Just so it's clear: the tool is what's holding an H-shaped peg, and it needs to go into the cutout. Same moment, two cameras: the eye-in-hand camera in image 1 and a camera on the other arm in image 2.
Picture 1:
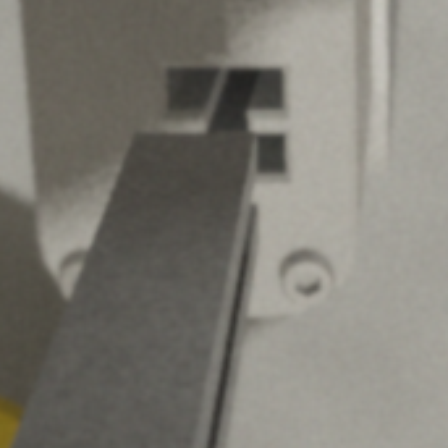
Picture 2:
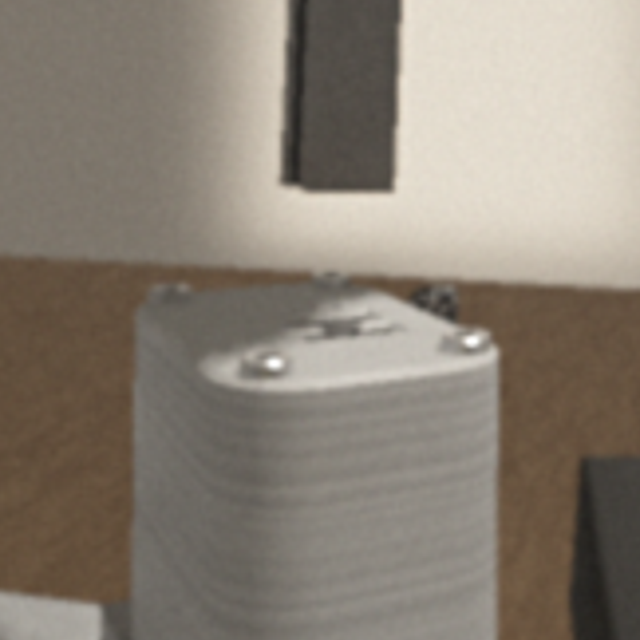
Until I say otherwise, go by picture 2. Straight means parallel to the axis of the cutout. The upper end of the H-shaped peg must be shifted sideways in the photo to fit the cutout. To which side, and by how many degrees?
Left, 1.8°
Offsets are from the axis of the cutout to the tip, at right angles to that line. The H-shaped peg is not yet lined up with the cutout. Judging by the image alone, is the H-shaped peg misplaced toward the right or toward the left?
Toward the left
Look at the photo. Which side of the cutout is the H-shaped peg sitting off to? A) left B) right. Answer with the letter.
A
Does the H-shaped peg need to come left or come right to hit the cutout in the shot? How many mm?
Right, 0.6 mm
